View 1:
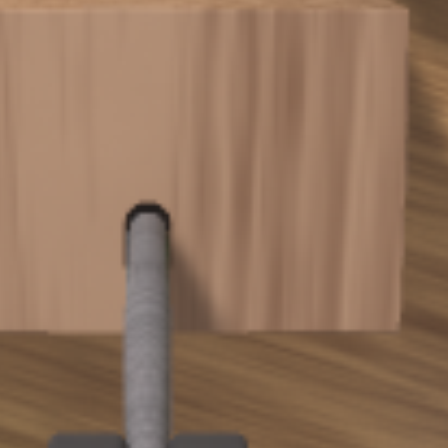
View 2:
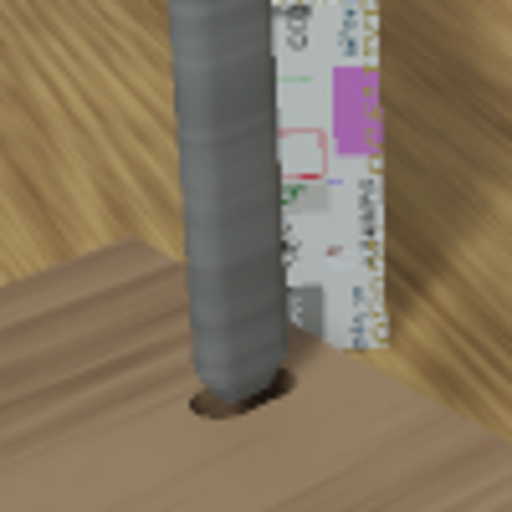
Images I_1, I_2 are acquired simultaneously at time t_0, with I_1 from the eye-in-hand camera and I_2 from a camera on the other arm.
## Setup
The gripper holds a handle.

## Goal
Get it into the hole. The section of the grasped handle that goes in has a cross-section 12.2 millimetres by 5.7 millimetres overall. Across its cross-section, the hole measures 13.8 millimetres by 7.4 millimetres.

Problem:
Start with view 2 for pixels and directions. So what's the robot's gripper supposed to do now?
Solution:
It's lined up and straight, so guide it straight in.
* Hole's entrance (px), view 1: [147, 244]
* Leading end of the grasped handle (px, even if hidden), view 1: [147, 245]
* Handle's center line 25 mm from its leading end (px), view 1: [147, 285]
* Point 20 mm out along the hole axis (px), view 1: [147, 275]
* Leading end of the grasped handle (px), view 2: [243, 388]
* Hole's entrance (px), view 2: [244, 392]
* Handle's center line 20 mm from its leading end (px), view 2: [234, 234]
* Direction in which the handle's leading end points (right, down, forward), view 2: [-0.03, 0.86, 0.51]
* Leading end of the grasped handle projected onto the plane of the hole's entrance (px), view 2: [244, 392]
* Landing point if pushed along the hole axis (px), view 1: [147, 244]
